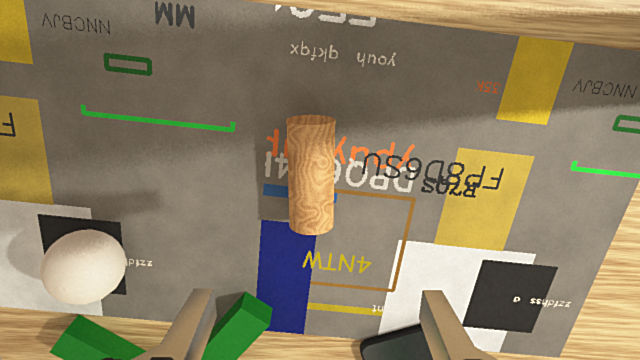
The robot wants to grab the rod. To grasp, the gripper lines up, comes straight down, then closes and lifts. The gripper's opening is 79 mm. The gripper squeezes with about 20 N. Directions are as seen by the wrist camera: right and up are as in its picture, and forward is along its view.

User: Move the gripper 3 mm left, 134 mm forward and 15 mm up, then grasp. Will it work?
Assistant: Yes

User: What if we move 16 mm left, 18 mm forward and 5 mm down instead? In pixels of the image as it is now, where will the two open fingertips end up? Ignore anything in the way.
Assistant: (190, 301) and (372, 303)

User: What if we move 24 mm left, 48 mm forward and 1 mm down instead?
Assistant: (195, 274) and (349, 275)

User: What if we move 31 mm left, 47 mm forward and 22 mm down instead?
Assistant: (180, 315) and (335, 316)

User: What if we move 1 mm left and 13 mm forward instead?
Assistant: (221, 293) and (410, 294)

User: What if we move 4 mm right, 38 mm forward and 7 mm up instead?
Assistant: (245, 262) and (408, 263)

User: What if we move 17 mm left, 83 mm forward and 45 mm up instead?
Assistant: (225, 184) and (355, 185)

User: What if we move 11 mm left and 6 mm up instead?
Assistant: (186, 288) and (391, 289)

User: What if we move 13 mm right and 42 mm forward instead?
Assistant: (265, 275) and (424, 276)
